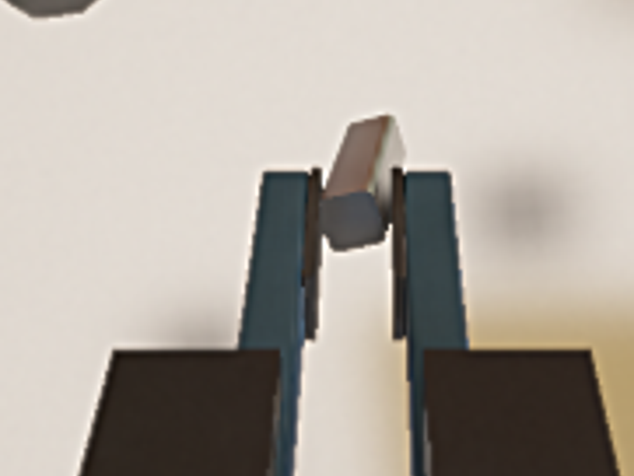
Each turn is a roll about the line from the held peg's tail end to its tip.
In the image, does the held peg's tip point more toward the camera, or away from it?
Away
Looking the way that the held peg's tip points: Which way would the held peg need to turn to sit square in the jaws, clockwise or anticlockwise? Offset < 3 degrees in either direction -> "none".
Clockwise
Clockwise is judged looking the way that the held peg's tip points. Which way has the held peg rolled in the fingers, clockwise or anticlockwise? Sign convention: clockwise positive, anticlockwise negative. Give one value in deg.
-18
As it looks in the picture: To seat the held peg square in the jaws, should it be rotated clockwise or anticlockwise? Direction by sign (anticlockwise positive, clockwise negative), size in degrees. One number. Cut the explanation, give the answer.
-18
